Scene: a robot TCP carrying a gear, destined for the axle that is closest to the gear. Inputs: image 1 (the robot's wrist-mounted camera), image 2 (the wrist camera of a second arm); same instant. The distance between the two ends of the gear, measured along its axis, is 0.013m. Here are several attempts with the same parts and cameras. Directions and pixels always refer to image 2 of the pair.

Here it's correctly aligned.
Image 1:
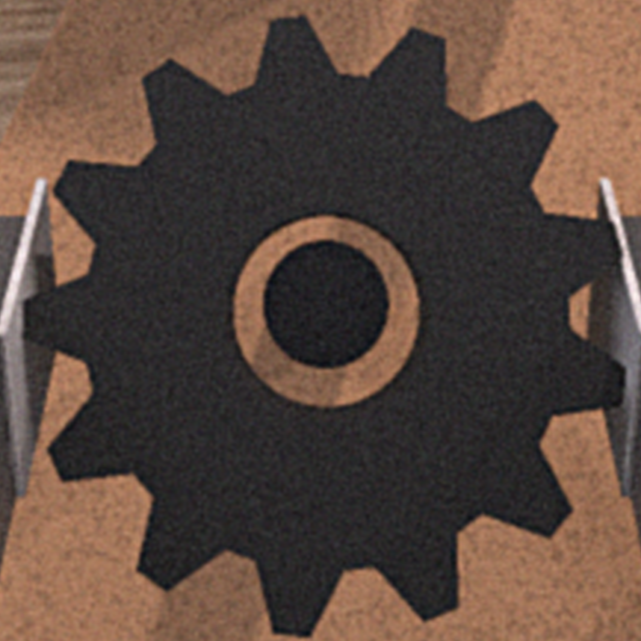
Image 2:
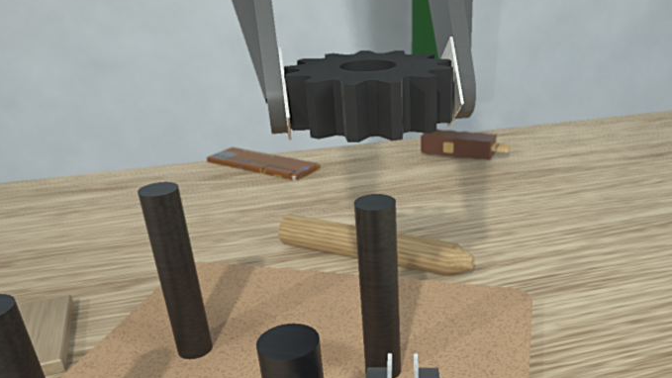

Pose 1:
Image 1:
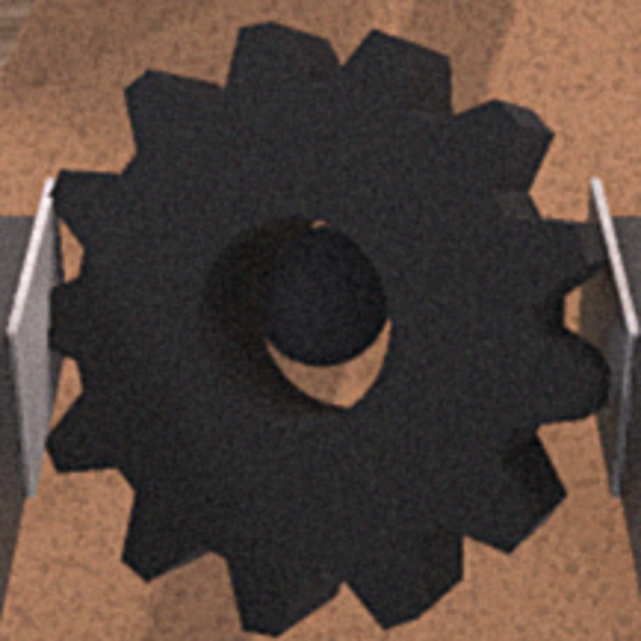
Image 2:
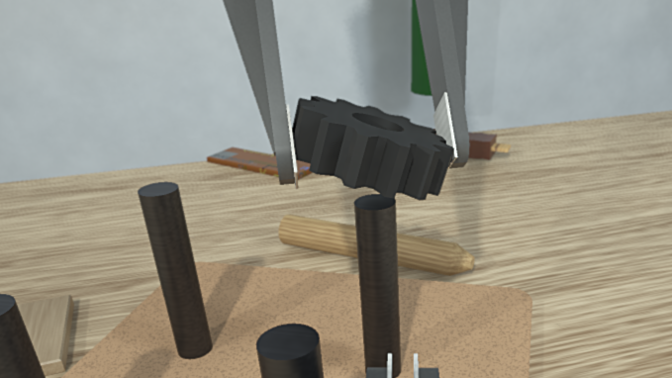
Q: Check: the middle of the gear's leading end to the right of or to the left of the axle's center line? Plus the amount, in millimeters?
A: 2.2 mm left
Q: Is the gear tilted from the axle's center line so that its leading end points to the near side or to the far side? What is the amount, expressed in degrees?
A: 4 degrees to the near side
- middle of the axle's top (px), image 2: [374, 201]
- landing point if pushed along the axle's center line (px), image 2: [367, 201]
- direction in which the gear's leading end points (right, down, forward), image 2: [-0.28, 0.88, 0.39]

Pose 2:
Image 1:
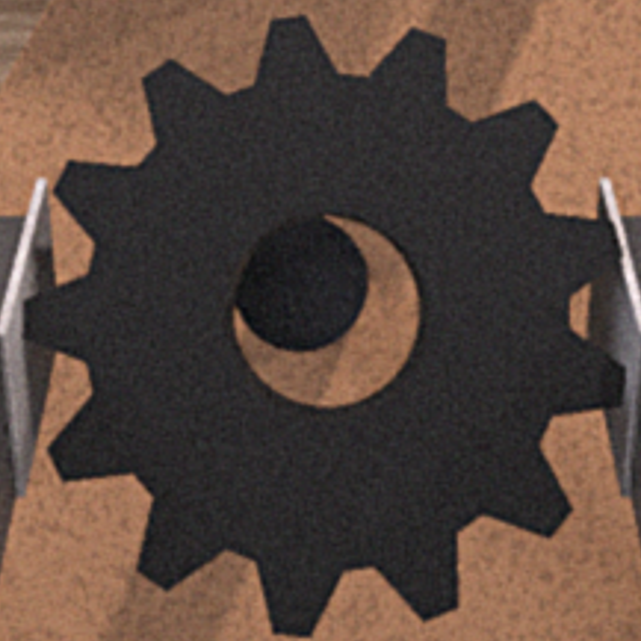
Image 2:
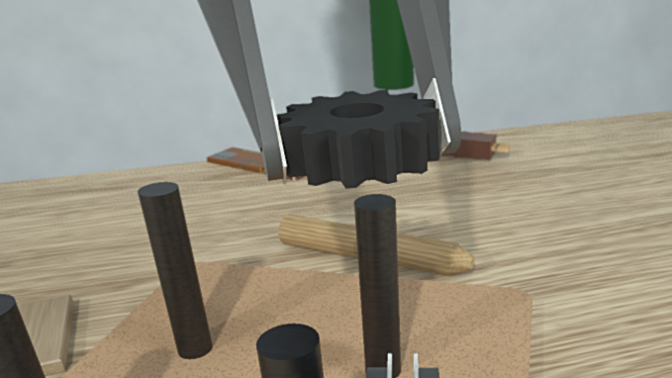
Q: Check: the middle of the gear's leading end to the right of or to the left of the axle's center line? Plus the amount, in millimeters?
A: 3.1 mm left
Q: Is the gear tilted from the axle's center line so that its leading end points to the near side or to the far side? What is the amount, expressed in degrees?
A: 0 degrees
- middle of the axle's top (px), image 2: [374, 201]
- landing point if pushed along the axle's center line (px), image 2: [364, 200]
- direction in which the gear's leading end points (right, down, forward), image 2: [0.05, 0.87, 0.50]

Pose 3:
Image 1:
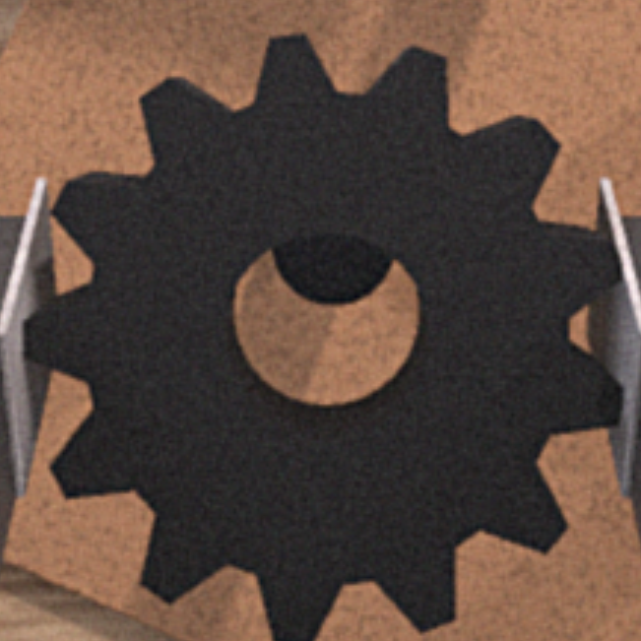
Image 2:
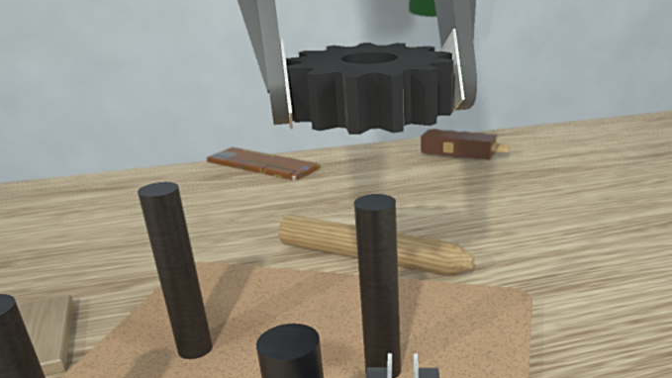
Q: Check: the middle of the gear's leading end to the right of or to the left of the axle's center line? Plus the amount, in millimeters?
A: 0.4 mm right
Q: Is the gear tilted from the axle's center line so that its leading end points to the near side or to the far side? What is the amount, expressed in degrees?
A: 1 degree to the far side
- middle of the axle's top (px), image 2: [374, 201]
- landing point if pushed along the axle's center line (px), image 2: [376, 198]
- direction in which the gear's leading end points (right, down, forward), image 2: [0.02, 0.86, 0.50]
